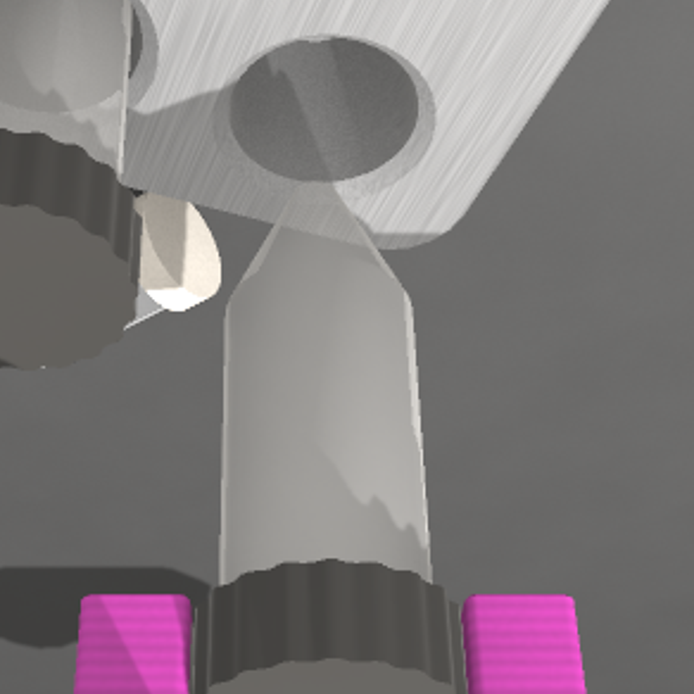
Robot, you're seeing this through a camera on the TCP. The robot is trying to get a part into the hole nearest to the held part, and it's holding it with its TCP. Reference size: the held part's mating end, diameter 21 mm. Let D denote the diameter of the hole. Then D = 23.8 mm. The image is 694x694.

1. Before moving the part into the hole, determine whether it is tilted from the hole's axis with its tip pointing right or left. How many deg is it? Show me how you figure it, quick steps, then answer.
Tip at [315, 196]
50 mm back along its center line: [324, 559]
If it were straight, that would be at [327, 559]
The difference has a component of 3.0 px left
At about 9.98 px/mm, that's 3.0 / 9.98 = 0.3 mm
Its tail end leans asin(0.3 / 50) = 0° that way
Answer: 0 deg
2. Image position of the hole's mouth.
[324, 125]
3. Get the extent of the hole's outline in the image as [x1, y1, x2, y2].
[228, 48, 419, 193]
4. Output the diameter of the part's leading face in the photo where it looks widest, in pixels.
44 px
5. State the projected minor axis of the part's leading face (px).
31 px
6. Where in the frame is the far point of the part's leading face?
[316, 212]
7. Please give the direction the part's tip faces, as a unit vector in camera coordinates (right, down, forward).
[0.00, -0.84, 0.55]
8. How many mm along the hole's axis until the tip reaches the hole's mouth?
12.2 mm
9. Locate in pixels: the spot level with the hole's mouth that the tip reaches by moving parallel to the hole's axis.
[313, 125]
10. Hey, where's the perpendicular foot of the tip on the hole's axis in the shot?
[326, 196]
